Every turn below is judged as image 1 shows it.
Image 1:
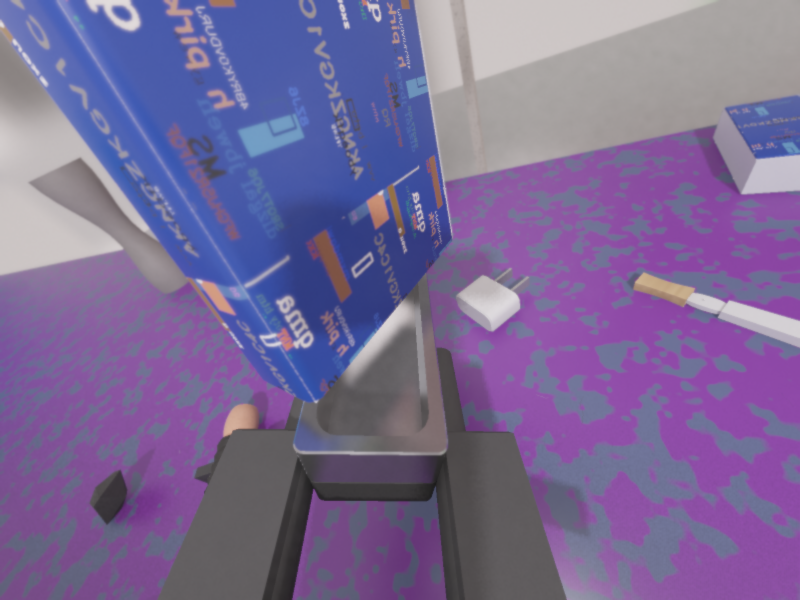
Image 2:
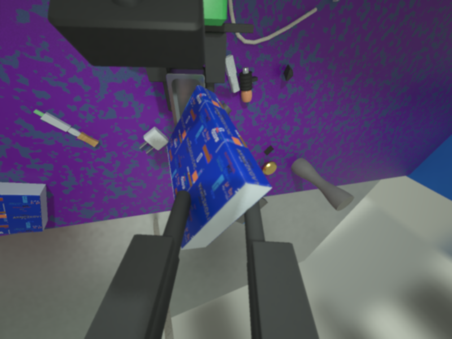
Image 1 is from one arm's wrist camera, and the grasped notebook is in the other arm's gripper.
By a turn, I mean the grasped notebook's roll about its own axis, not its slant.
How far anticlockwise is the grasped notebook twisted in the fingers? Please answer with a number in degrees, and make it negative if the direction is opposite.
-33

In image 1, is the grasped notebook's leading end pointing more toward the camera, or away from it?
away
